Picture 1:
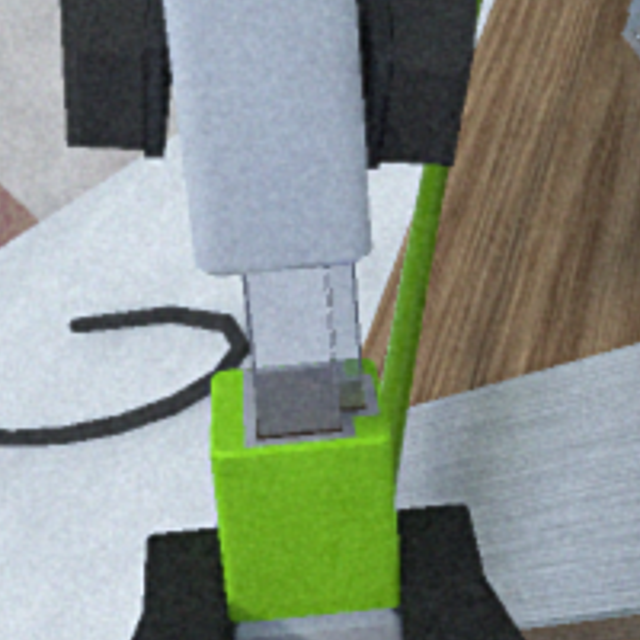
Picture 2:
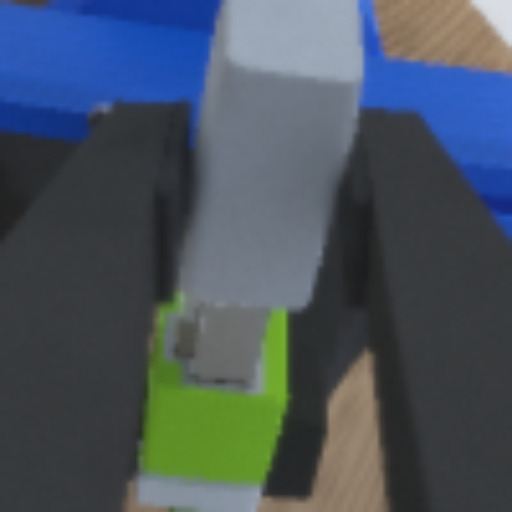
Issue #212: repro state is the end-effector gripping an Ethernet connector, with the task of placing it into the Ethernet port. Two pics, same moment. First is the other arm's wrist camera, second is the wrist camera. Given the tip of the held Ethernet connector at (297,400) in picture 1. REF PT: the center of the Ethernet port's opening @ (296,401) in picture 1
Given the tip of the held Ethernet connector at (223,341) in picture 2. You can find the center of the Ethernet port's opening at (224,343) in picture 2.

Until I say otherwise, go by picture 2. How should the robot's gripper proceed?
It's lined up and straight, so guide it straight in.
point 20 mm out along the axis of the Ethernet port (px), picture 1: (275,174)
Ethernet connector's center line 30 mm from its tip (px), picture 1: (264,47)
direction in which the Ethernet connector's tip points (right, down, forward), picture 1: [0.08, 0.93, 0.37]
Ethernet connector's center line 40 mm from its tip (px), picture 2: (285,62)
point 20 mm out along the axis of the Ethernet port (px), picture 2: (252,216)
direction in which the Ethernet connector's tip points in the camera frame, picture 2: [-0.18, 0.84, 0.51]
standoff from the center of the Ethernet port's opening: 0.2 mm
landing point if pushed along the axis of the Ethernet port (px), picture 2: (223,342)
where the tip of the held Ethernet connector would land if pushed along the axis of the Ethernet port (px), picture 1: (297,402)
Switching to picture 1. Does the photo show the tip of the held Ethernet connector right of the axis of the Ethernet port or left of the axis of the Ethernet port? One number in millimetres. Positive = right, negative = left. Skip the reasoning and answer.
0.1
